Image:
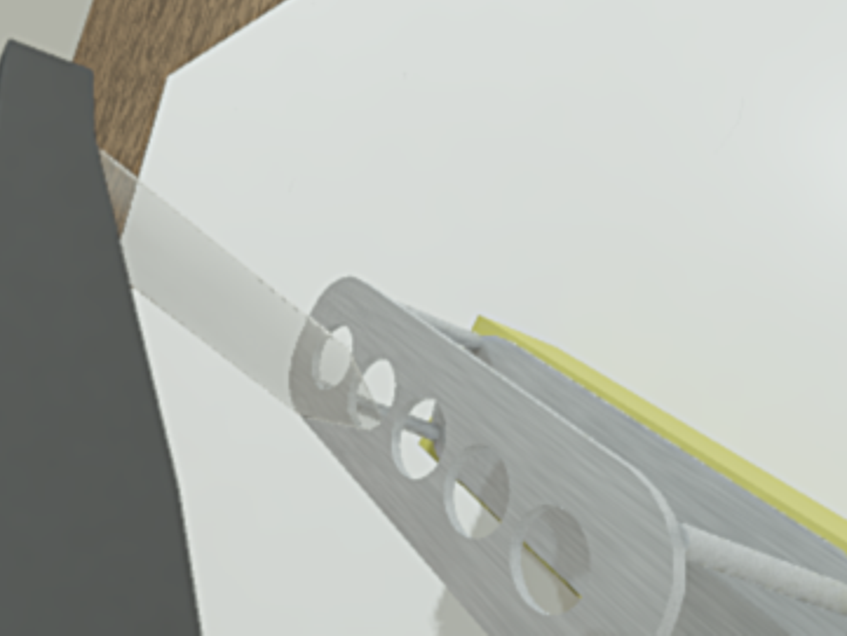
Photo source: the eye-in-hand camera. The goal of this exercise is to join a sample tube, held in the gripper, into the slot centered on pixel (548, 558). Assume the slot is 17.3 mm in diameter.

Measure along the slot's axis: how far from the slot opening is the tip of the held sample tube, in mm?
33.5 mm
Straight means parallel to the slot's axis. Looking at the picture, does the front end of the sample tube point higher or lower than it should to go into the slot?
lower
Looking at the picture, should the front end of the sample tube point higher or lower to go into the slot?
higher
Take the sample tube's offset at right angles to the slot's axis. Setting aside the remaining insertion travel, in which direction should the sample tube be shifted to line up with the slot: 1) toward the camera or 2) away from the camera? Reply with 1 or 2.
1
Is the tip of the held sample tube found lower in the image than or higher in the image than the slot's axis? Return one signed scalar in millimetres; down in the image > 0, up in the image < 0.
-11.9
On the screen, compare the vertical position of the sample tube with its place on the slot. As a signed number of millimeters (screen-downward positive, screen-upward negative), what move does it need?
+11.9 mm
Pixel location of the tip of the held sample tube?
(373,420)
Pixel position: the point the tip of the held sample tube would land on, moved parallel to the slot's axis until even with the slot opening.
(518,474)
